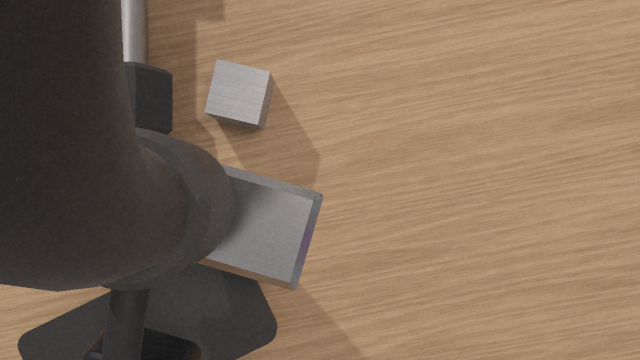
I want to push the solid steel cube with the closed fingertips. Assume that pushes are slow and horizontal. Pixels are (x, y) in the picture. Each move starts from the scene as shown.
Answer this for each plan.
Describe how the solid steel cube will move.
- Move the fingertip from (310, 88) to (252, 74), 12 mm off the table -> It slides, and turns counterclockwise by about 50° (seen from above).
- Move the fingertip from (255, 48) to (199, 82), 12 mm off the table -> It slides, and turns counterclockwise by about 30° (seen from above).
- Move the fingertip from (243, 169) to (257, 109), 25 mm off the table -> It slides, and turns counterclockwise by about 15° (seen from above).
